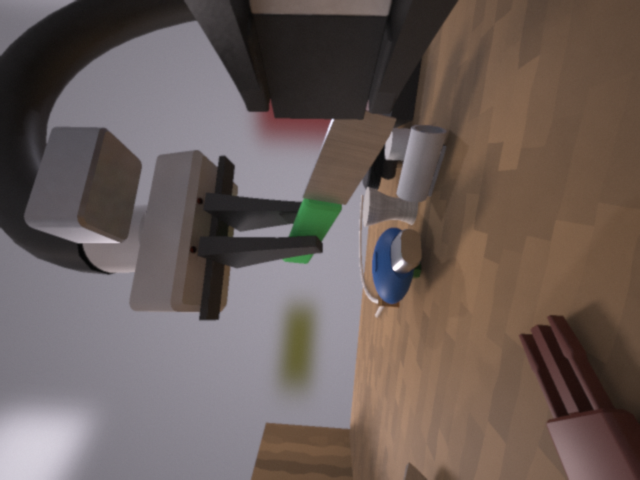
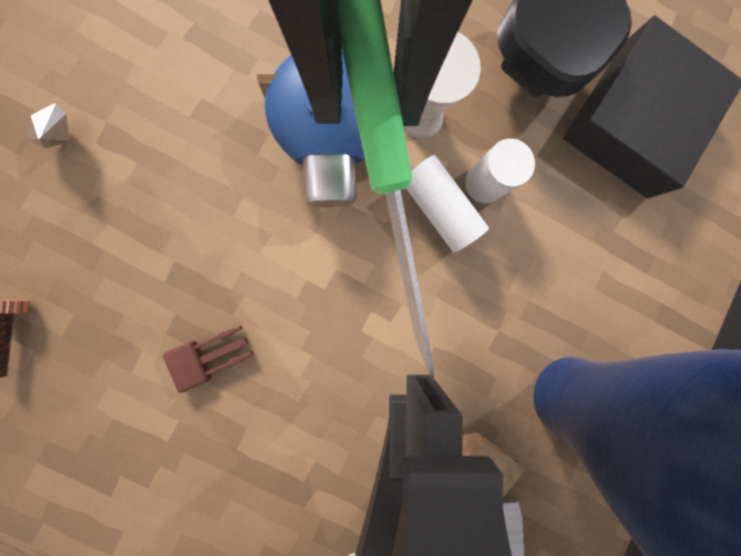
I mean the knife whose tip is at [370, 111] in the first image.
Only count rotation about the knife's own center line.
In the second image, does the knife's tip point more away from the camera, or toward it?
away

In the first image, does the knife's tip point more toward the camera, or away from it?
toward

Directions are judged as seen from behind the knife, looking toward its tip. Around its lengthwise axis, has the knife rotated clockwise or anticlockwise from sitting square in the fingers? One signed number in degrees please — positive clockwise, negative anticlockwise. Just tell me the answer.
-2

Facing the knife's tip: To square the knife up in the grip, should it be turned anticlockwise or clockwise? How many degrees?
anticlockwise, 2 degrees

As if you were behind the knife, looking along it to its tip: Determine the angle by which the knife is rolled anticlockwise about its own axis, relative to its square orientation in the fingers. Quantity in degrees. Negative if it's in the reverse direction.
2
